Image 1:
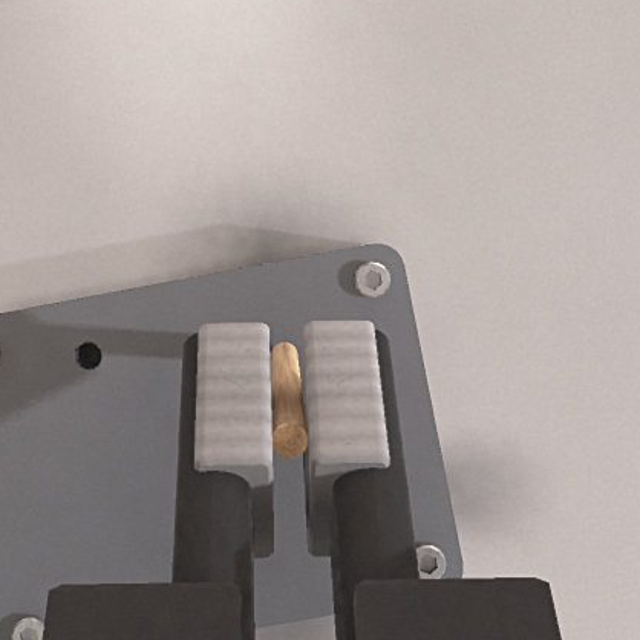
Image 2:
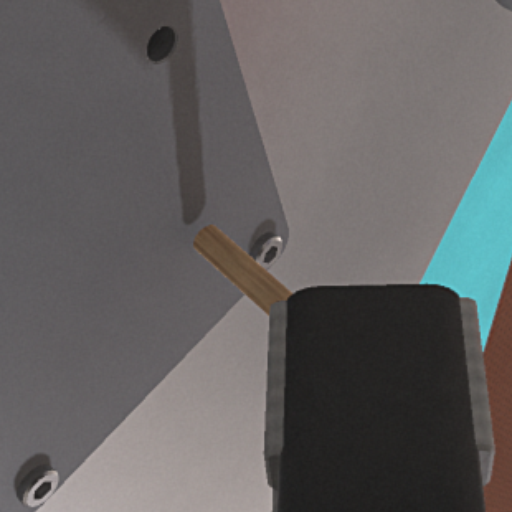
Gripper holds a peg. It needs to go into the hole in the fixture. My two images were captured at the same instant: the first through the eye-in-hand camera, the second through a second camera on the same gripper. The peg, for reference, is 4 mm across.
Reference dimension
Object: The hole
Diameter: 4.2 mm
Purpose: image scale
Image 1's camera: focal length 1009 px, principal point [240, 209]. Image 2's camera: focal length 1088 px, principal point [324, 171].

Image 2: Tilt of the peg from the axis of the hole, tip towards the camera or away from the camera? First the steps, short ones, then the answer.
If it were straight, the peg would be seen about 58° from end-on
It's seen about 55° from end-on
Its rear end leans 58 - 55 = 3° towards the camera, so its tip points away from the camera
=> away

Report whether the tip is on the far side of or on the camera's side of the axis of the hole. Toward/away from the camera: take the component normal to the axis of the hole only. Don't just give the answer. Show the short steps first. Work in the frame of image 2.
Tip at [205, 237], hole at [162, 44]
Gap along the axis ≈ 2.1 mm
Pushed straight in, it lands at [194, 230]
Its miss has a component of 127.5 px away from the camera
Scale that way ≈ 4.92 px/mm
Offset = 127.5 / 4.92 = 25.9 mm
=> far side

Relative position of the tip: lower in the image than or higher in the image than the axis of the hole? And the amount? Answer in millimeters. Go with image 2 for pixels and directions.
16.5 mm lower

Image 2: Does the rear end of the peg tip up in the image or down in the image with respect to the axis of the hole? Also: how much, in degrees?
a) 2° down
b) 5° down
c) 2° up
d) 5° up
b

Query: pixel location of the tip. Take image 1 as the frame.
[284, 354]

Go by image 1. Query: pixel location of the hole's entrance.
[88, 356]

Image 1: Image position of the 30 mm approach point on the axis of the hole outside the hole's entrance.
[45, 379]

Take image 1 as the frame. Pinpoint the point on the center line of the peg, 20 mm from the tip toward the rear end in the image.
[286, 386]

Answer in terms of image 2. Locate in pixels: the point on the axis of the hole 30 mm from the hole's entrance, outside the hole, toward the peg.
[372, 167]

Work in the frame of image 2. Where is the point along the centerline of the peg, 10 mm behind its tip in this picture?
[254, 281]

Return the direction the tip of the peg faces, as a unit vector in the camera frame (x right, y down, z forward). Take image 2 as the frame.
[-0.67, -0.51, 0.54]

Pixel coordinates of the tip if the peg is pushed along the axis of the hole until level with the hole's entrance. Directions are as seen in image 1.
[284, 353]

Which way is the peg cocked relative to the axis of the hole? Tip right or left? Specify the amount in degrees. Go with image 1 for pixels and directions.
0°

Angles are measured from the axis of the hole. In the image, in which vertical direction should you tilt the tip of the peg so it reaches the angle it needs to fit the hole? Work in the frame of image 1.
Down

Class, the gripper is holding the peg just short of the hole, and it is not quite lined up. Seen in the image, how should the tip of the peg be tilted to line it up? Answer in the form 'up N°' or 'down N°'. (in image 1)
down 6°

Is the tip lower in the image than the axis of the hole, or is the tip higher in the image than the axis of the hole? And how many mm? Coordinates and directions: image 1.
0.5 mm higher
